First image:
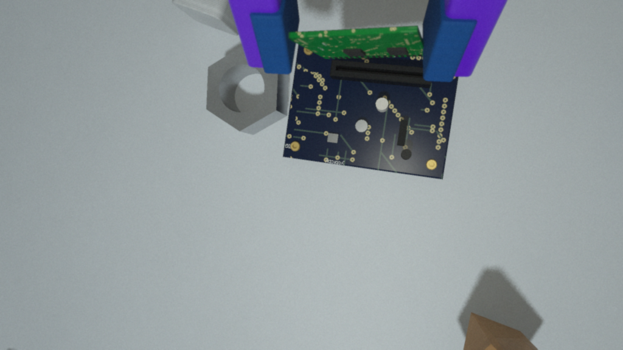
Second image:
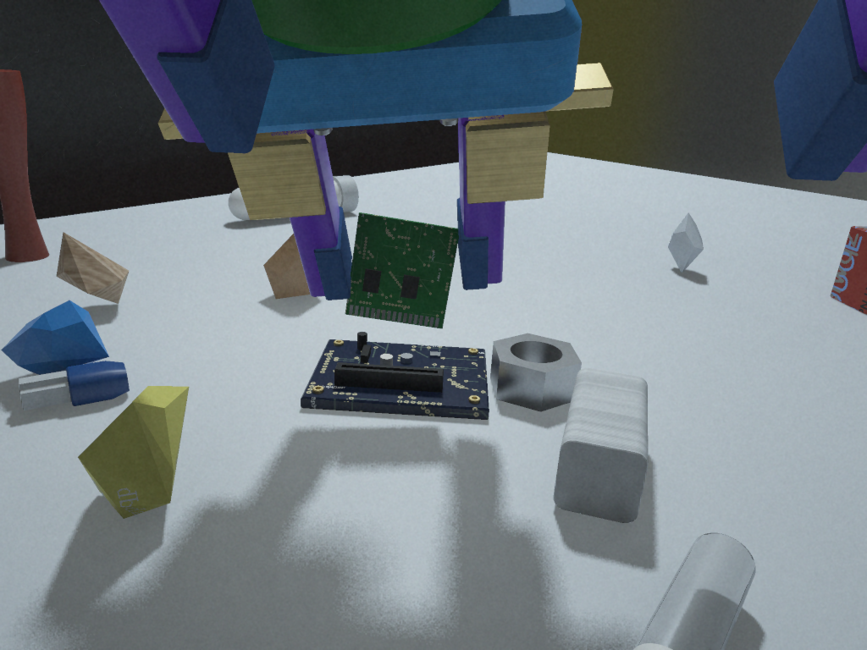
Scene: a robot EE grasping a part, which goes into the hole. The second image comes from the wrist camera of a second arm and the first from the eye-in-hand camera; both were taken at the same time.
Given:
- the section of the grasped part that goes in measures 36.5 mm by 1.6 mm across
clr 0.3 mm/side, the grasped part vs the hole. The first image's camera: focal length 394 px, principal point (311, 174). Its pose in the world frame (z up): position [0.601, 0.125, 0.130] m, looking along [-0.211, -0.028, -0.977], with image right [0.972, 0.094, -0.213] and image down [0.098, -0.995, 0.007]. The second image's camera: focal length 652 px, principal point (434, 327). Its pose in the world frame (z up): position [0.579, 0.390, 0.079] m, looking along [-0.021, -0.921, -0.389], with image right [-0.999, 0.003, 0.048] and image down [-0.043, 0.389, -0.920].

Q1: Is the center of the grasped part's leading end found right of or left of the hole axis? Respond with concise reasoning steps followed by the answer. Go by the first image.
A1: Bottom at (374, 55), hole at (380, 71)
Gap along the axis ≈ 20.2 mm
Pushed straight in, it lands at (377, 69)
Its miss has a component of 2.9 px left
Scale that way ≈ 2.48 px/mm
Offset = 2.9 / 2.48 = 1.2 mm
=> Left

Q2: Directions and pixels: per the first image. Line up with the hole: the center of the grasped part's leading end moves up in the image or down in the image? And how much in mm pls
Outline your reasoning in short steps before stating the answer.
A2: Bottom at (374, 55), hole at (380, 71)
Gap along the axis ≈ 20.2 mm
Pushed straight in, it lands at (377, 69)
Its miss has a component of 2.1 px up in the image
Scale that way ≈ 2.44 px/mm
Offset = 2.1 / 2.44 = 0.9 mm
=> Down, 0.9 mm

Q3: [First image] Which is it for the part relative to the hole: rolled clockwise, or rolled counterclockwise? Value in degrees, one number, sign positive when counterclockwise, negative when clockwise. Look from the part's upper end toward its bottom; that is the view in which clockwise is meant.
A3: +5

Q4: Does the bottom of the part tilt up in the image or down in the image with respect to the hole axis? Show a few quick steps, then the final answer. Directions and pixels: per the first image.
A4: Bottom at (374, 55)
30 mm back along its center line: (354, 37)
If it were straight, that would be at (368, 25)
The difference has a component of 11.2 px down in the image
At about 3.48 px/mm, that's 11.2 / 3.48 = 3.2 mm
Its upper end leans asin(3.2 / 30) = 6° that way, so its bottom points up in the image
=> Up
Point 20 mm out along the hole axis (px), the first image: (377, 57)
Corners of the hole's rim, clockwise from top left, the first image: (336, 65), (427, 73), (426, 78), (335, 70)
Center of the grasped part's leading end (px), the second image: (394, 321)
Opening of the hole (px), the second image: (389, 368)
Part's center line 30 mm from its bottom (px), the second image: (406, 241)
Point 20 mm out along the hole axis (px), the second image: (390, 320)
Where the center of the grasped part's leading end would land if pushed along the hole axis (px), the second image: (392, 369)

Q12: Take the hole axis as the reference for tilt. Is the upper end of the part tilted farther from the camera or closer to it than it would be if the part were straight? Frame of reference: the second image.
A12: farther

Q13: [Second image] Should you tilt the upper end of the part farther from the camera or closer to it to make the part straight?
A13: closer

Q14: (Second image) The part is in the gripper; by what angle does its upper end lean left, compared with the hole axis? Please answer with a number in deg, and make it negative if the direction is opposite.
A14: -7

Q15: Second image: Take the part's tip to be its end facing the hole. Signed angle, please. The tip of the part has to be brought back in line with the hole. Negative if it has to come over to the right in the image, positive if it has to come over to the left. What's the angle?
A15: -7°
